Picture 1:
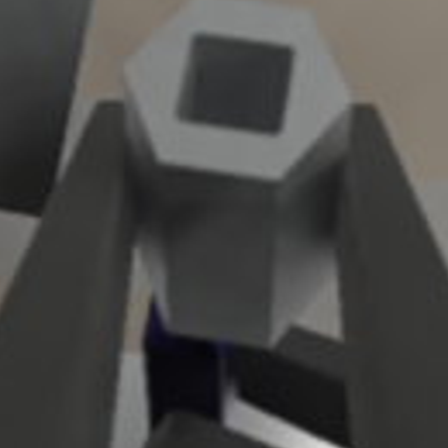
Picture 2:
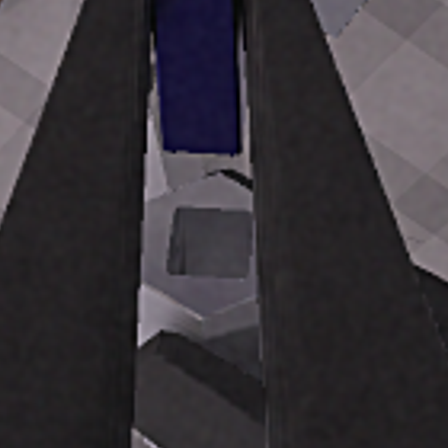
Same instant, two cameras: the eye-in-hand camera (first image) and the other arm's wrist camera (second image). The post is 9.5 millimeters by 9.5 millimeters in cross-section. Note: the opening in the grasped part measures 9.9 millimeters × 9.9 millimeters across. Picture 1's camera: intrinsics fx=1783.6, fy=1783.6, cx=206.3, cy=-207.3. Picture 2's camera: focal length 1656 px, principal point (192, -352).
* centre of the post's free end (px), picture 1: (189, 307)
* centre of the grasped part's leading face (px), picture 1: (233, 259)
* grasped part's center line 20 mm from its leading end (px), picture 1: (235, 161)
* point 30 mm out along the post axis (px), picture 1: (184, 169)
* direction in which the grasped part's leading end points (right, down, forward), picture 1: [0.01, 0.67, 0.74]
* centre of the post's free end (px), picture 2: (206, 130)
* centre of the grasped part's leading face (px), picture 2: (210, 242)
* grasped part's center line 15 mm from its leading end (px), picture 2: (214, 319)
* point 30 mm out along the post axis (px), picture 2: (215, 290)
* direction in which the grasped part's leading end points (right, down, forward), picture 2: [-0.04, -0.84, -0.54]
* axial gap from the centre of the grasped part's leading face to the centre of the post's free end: 13.8 mm
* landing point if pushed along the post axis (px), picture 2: (206, 164)
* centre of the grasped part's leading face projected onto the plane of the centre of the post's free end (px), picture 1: (233, 319)
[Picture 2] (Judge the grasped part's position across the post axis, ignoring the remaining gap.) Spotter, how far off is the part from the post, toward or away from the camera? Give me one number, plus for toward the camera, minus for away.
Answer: +5.1 mm
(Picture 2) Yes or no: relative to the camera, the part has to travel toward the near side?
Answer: No
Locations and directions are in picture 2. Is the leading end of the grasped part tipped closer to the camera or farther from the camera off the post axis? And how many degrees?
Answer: 0 deg
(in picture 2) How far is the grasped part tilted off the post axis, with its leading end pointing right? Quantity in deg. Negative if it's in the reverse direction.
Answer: 0
